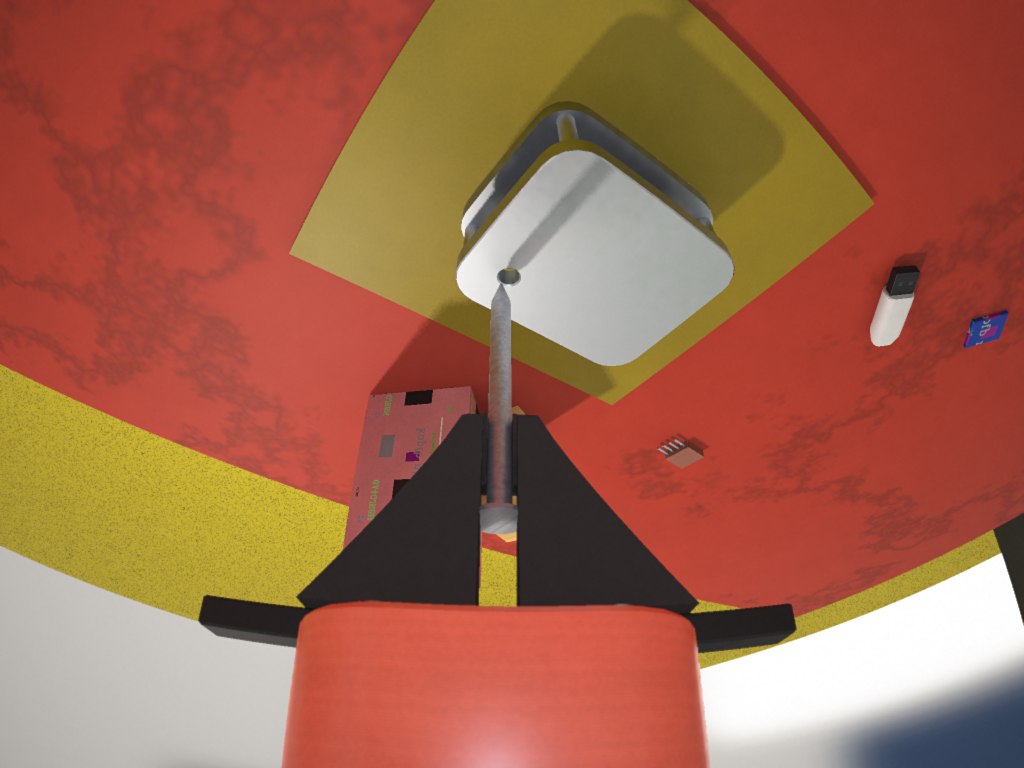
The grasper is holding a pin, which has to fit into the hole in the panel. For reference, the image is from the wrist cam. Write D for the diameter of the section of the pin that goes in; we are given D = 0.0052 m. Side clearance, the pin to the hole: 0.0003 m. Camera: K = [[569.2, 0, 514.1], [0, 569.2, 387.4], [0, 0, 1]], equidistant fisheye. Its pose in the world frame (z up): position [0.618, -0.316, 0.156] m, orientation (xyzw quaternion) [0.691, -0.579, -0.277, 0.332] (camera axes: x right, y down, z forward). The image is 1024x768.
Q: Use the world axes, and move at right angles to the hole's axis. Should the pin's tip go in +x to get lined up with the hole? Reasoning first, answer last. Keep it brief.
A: Move right ≈ 2.1 mm, along [0.15, -0.99, 0.00]
Move away from the camera ≈ -1.6 mm, along [-0.99, -0.15, 0.00]
x: 2.1 × 0.15 + -1.6 × -0.99 = 1.9 mm
Answer: Yes
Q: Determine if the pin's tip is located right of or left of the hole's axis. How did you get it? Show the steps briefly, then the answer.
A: Leading end at (501, 284), hole at (508, 277)
Gap along the axis ≈ 1.1 mm
Pushed straight in, it lands at (501, 281)
Its miss has a component of 7.6 px left
Scale that way ≈ 3.59 px/mm
Offset = 7.6 / 3.59 = 2.1 mm
Answer: Left
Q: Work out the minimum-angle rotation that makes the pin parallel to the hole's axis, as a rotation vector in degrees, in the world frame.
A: [0, -2, 0]
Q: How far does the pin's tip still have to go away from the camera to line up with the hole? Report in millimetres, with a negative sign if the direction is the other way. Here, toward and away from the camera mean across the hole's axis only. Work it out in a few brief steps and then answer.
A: Leading end at (501, 284), hole at (508, 277)
Gap along the axis ≈ 1.1 mm
Pushed straight in, it lands at (501, 281)
Its miss has a component of 4.5 px away from the camera
Scale that way ≈ 2.72 px/mm
Offset = 4.5 / 2.72 = 1.7 mm
Answer: -1.7
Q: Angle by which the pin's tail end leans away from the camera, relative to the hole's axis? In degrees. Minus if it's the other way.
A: -2
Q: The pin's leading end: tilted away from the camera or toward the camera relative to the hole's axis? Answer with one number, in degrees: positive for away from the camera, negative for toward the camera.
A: 2
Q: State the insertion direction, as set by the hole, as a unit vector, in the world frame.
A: [0.00, 0.00, -1.00]
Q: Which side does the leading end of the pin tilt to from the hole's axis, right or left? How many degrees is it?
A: 0°
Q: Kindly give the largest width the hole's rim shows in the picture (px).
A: 21
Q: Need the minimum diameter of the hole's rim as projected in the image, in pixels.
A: 16
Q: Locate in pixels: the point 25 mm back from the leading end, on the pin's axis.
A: (500, 347)
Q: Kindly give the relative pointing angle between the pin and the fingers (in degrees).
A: 1
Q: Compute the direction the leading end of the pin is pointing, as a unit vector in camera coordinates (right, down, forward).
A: [-0.01, -0.75, 0.66]
